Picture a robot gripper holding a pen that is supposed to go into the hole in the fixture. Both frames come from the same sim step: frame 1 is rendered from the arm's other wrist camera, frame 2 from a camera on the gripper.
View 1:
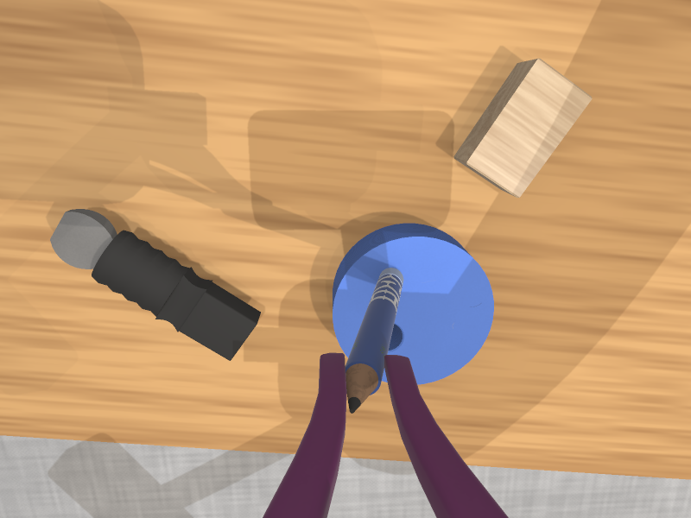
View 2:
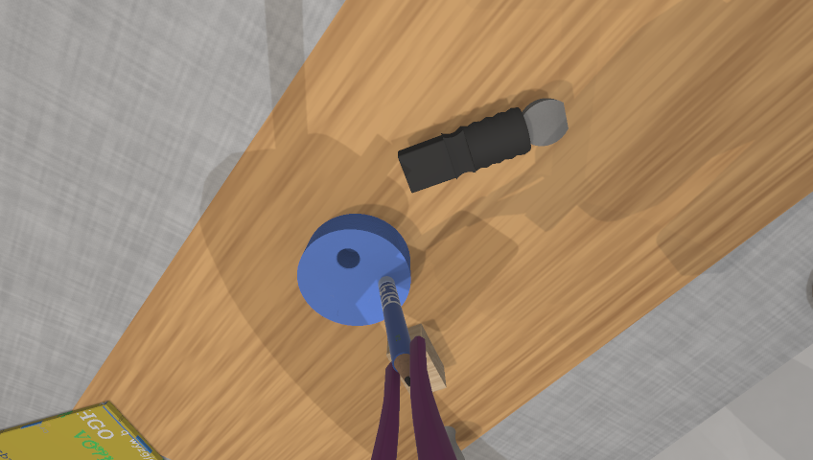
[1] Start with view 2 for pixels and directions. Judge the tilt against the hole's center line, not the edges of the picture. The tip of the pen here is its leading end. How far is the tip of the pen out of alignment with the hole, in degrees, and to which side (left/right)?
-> 6 degrees, left
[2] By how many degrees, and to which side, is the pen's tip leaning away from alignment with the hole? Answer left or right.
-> 6 degrees, left
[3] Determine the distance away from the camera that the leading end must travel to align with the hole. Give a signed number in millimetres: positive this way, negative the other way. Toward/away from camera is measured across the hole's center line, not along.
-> -12
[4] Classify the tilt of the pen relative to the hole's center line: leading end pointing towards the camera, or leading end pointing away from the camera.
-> away
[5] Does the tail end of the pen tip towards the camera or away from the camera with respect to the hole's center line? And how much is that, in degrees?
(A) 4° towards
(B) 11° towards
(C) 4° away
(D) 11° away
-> B
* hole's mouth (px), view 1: (387, 337)
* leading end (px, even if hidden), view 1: (391, 278)
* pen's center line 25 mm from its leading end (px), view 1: (385, 300)
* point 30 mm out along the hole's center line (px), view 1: (396, 375)
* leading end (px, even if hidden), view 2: (386, 283)
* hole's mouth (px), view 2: (348, 259)
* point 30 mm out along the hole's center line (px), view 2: (340, 288)
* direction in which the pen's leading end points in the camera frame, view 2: [-0.14, -0.27, 0.95]
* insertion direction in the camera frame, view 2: [0.00, -0.43, 0.90]
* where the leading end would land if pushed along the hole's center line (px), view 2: (386, 282)
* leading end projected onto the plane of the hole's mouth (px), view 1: (391, 277)
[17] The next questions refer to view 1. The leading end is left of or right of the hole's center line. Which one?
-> right
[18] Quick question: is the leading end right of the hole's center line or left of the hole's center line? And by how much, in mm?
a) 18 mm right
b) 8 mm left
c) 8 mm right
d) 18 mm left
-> c
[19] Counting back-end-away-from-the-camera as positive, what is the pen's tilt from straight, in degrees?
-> -5 degrees
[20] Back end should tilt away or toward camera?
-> away
